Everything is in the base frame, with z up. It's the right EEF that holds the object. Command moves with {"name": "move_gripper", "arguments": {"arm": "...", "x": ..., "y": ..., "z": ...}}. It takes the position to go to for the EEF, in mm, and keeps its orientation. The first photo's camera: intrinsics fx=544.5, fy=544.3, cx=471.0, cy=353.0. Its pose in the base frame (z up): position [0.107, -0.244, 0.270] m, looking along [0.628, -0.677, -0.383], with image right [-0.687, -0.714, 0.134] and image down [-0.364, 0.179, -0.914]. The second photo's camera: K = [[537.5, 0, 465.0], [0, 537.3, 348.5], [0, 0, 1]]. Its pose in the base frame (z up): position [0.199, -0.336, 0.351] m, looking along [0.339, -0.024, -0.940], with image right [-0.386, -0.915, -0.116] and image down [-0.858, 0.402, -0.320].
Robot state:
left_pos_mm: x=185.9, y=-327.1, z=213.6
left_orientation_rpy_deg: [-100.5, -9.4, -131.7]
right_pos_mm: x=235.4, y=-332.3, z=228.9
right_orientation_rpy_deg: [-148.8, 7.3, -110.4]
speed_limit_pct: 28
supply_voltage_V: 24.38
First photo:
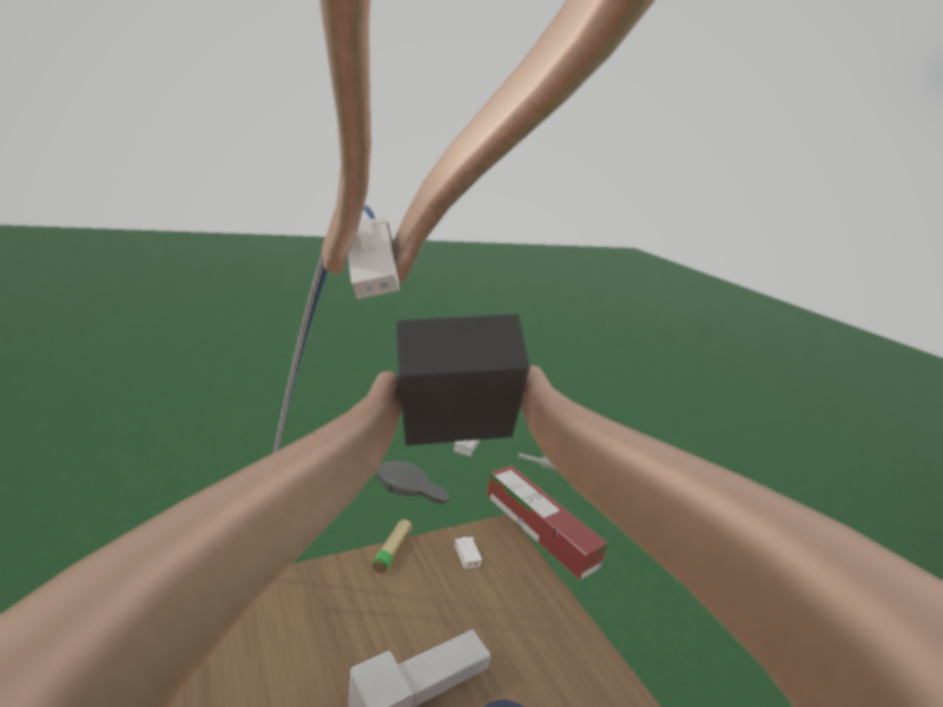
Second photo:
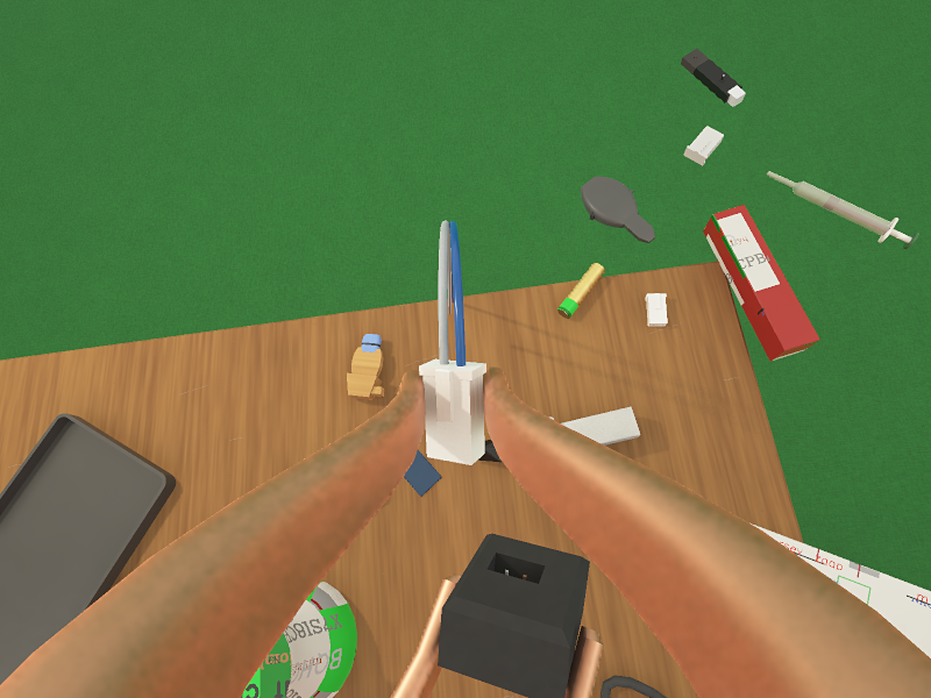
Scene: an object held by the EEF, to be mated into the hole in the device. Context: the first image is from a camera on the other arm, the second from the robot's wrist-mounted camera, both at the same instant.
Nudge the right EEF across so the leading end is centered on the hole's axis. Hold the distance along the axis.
{"name": "move_gripper", "arguments": {"arm": "right", "x": 225.9, "y": -345.5, "z": 230.9}}
